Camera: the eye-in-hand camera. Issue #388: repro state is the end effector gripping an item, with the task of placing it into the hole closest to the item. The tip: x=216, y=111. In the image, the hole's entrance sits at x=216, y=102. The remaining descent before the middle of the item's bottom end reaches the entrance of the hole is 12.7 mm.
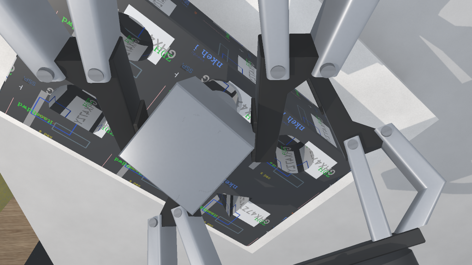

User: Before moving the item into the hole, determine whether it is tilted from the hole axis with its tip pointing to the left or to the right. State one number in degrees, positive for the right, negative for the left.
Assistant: 6
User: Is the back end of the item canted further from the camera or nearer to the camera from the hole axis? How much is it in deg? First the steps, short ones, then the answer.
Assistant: Tip at x=216, y=111
50 mm back along its center line: x=200, y=132
If it were straight, that would be at x=208, y=171
The difference has a component of 32.8 px nearer to the camera
At about 1.95 px/mm, that's 32.8 / 1.95 = 16.8 mm
Its back end leans asin(16.8 / 50) = 20° that way, so its tip points further from the camera
So: 20 degrees nearer
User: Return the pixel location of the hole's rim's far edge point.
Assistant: x=214, y=120
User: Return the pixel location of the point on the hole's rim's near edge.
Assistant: x=219, y=82
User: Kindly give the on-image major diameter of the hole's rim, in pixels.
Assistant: 44
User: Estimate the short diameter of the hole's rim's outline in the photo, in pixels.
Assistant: 39
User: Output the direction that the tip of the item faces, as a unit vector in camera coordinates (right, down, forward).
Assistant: [0.07, -0.23, 0.97]
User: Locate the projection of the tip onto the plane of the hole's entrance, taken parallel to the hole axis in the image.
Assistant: x=217, y=100
